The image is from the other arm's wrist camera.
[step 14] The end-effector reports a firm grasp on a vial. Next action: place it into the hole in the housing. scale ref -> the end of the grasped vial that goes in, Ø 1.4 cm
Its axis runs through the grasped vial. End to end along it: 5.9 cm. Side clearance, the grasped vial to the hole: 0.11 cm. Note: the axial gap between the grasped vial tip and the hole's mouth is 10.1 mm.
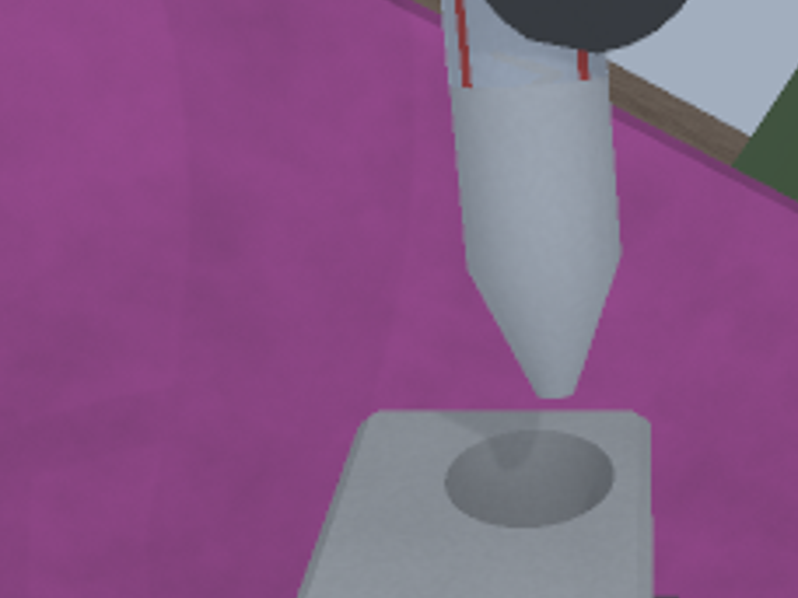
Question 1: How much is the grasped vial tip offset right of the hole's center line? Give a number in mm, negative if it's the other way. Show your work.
Tip at [555, 392], hole at [530, 476]
Gap along the axis ≈ 10.1 mm
Pushed straight in, it lands at [558, 482]
Its miss has a component of 28.0 px right
Scale that way ≈ 10.43 px/mm
Offset = 28.0 / 10.43 = 2.7 mm
So: 2.7
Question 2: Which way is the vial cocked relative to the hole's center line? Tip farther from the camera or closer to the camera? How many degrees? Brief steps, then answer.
If it were straight, the vial would be seen about 59° from end-on
It's seen about 73° from end-on
Its back end leans 73 - 59 = 14° farther from the camera, so its tip points closer to the camera
So: 14° closer
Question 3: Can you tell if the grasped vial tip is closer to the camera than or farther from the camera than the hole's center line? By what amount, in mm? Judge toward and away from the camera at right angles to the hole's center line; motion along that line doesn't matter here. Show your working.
Tip at [555, 392], hole at [530, 476]
Gap along the axis ≈ 10.1 mm
Pushed straight in, it lands at [558, 482]
Its miss has a component of 8.4 px closer to the camera
Scale that way ≈ 6.05 px/mm
Offset = 8.4 / 6.05 = 1.4 mm
So: 1.4 mm closer
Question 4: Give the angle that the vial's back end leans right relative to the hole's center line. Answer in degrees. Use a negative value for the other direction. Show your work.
Tip at [555, 392]
30 mm back along its center line: [528, 69]
If it were straight, that would be at [545, 84]
The difference has a component of 16.6 px left
At about 11.66 px/mm, that's 16.6 / 11.66 = 1.4 mm
Its back end leans asin(1.4 / 30) = 3° that way, so its tip points right
So: -3
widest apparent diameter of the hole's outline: 169 px
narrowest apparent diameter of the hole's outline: 98 px
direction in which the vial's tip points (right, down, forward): [0.06, 0.98, 0.18]
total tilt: 14°
